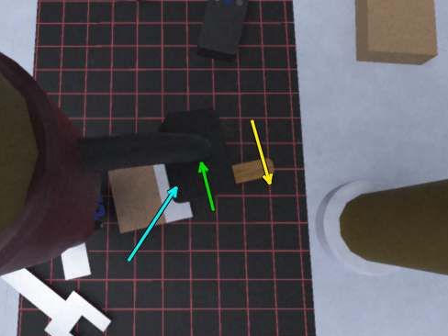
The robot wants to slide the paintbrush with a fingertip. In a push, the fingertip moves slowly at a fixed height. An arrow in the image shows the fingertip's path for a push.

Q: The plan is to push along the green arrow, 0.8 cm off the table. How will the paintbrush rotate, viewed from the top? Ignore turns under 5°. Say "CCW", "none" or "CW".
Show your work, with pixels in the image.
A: The push goes from (213, 209) to (201, 163).
In the image, it goes mostly up.
The center of mass is at (175, 188).
The push's line passes right of the center of mass.
Pushing up, right of the center of mass, turns it counterclockwise.
Answer: CCW
